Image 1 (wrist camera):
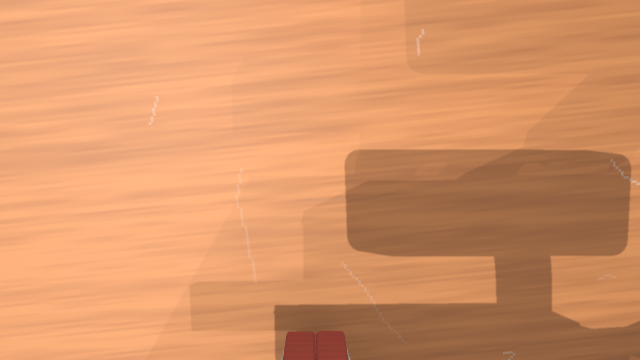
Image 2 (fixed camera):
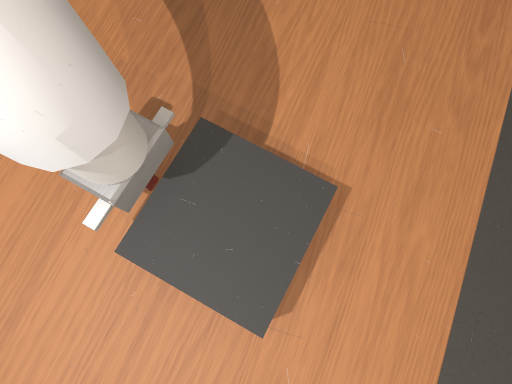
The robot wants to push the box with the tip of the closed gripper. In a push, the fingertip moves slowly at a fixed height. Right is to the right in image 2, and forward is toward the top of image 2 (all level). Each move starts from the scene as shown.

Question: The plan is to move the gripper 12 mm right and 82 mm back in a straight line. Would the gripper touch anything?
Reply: Yes.

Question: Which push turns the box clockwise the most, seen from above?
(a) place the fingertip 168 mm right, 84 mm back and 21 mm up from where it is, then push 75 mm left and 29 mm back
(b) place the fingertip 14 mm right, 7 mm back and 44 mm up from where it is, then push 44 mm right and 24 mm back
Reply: (a)

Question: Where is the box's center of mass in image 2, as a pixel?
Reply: [231, 224]

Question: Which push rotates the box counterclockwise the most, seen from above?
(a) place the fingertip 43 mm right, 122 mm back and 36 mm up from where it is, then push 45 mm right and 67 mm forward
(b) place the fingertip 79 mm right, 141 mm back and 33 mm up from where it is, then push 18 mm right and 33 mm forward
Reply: (b)

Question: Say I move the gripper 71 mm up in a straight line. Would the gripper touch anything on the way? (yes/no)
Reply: no

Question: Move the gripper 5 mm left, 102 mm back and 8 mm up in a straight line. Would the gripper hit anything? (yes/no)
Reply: yes

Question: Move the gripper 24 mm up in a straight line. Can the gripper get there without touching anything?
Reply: Yes
